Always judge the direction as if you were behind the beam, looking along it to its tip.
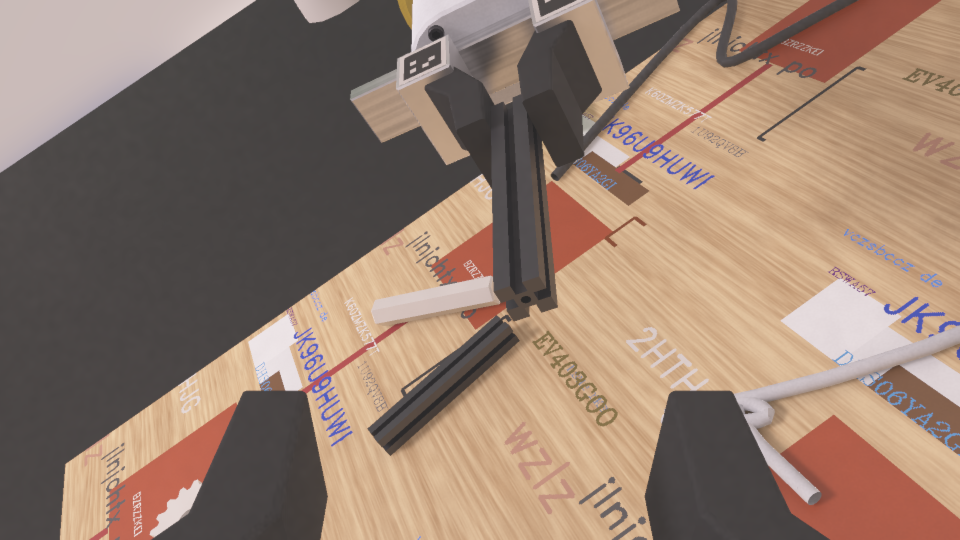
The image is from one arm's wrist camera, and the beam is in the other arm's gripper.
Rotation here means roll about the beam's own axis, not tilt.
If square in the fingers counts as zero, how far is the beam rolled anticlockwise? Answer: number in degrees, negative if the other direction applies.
0.0
